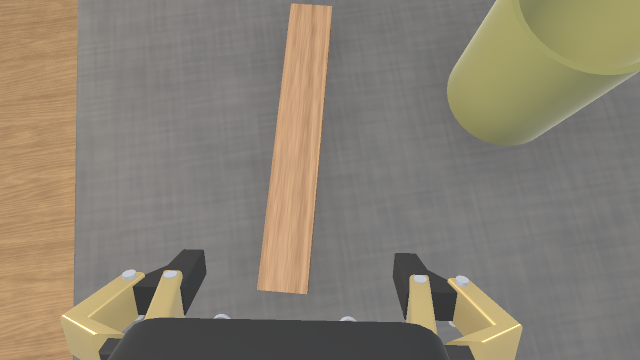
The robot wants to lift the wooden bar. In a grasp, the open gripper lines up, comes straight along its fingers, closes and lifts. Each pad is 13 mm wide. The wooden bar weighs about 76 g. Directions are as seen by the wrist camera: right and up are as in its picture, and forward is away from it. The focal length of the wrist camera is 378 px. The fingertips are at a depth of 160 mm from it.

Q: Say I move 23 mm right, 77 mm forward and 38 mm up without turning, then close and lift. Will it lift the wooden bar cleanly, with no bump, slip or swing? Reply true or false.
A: false

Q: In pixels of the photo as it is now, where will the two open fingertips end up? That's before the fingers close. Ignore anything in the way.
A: (279, 175) and (406, 177)

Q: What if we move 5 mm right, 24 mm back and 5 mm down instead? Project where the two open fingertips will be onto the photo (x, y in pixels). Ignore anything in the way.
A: (199, 291) and (421, 295)

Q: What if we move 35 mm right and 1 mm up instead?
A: (288, 260) and (476, 263)

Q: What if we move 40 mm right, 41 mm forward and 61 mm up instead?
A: (303, 131) and (453, 133)

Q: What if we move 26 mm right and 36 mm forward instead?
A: (276, 247) and (431, 250)

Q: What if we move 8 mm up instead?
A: (205, 244) and (393, 247)

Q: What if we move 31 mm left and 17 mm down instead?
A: (132, 301) and (320, 305)

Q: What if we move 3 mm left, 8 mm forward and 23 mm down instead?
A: (204, 310) and (384, 314)

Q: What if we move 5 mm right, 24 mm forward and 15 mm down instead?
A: (229, 282) and (393, 285)
